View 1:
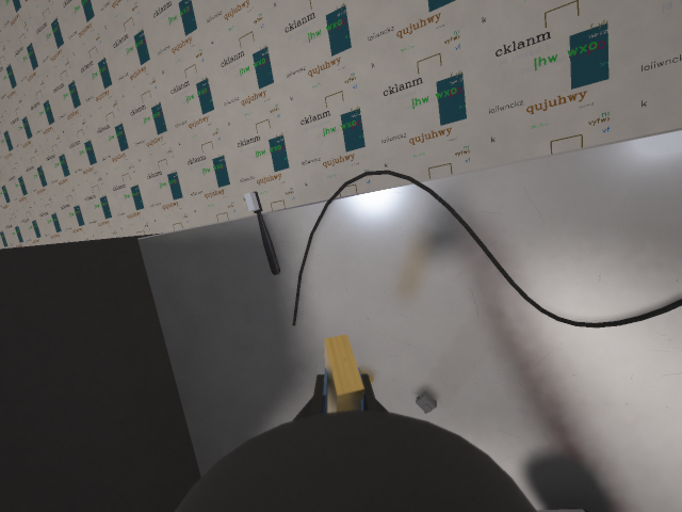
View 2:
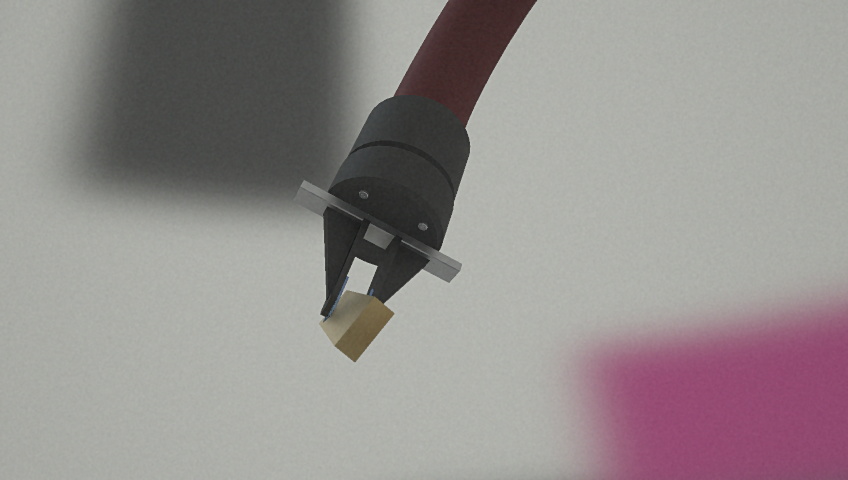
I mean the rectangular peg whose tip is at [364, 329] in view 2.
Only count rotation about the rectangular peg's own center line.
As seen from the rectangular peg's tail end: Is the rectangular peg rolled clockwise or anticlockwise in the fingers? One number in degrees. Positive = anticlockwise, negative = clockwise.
13
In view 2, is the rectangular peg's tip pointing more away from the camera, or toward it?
toward
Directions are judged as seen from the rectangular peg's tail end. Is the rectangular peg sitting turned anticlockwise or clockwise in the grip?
anticlockwise
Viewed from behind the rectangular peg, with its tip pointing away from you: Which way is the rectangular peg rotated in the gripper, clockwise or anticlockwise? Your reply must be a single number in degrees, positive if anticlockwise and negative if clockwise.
13
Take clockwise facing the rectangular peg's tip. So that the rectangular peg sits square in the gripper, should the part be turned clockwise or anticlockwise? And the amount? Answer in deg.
13 deg anticlockwise
